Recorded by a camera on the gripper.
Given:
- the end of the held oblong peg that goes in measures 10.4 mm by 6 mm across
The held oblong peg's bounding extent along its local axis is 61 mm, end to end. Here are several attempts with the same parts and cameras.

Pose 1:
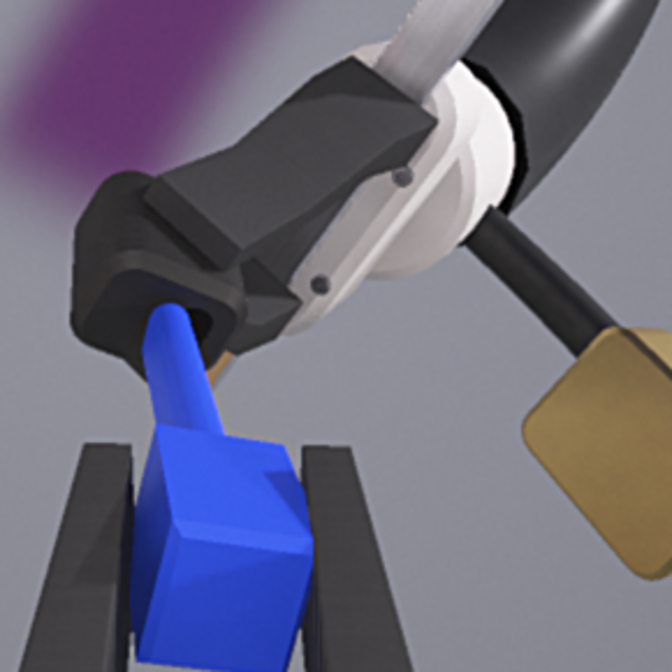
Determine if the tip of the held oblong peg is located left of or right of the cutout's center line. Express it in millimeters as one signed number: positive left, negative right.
3.1

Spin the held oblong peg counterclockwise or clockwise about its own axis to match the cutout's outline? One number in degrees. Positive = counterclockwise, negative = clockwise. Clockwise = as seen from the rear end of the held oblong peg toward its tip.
-14

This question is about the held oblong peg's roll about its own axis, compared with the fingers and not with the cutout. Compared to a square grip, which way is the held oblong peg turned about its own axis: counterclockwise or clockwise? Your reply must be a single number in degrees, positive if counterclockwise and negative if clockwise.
-14

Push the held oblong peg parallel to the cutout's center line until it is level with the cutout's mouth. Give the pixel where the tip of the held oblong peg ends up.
(164, 325)

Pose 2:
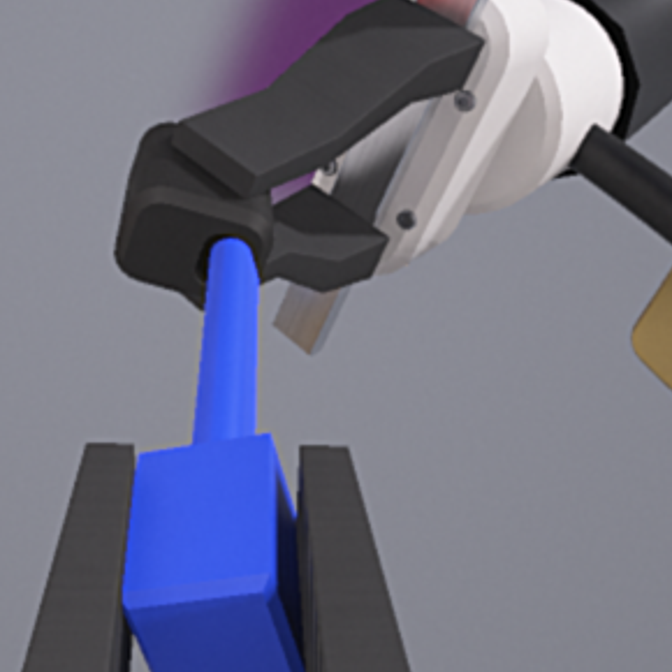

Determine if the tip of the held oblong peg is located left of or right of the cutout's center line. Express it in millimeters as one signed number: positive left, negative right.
-2.7

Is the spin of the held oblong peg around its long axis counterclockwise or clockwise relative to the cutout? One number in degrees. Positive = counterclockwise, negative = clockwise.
33

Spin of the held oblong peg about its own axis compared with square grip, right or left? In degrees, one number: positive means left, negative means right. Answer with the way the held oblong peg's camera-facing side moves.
15

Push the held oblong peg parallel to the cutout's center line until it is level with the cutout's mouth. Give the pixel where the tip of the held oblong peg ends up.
(234, 207)

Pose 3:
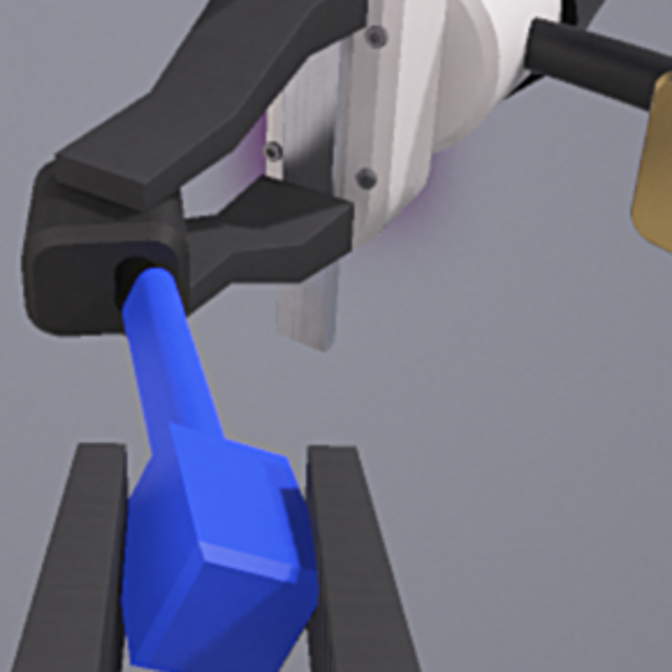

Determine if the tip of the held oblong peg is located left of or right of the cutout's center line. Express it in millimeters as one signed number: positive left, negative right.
-1.8

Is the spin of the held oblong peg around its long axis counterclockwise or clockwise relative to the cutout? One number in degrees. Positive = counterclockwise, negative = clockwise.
-27

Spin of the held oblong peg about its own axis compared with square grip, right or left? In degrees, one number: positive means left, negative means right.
-26

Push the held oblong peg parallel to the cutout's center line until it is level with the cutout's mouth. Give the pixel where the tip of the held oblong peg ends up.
(147, 287)
